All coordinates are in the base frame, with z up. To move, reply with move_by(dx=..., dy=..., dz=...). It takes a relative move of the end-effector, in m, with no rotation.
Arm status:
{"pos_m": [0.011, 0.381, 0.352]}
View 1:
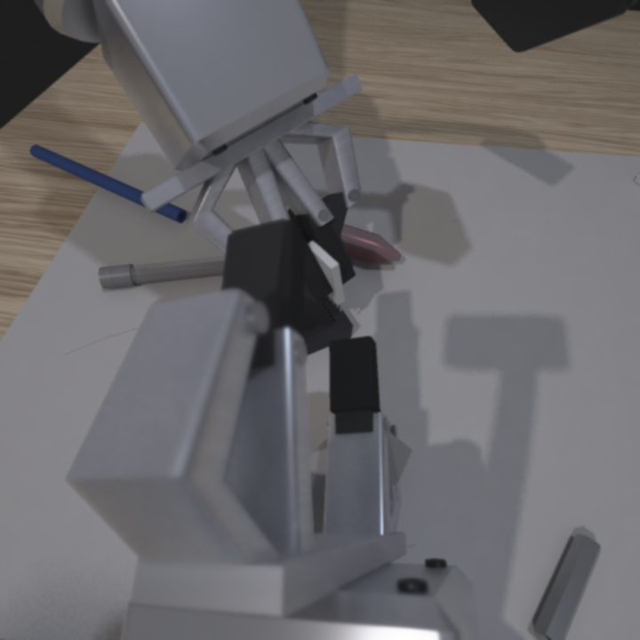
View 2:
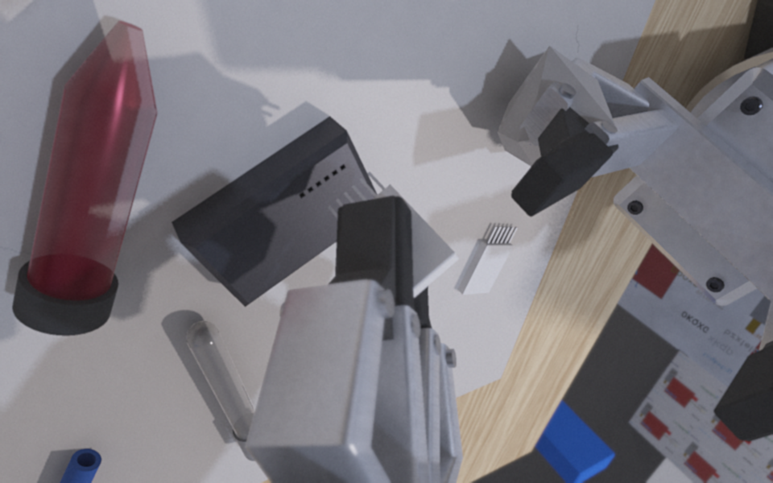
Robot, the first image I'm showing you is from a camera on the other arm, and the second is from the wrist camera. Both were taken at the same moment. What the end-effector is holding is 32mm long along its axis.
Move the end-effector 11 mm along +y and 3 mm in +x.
move_by(dx=0.003, dy=0.011, dz=0.000)

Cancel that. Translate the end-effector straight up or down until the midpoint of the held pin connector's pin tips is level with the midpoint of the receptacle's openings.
move_by(dx=0.000, dy=0.000, dz=-0.009)
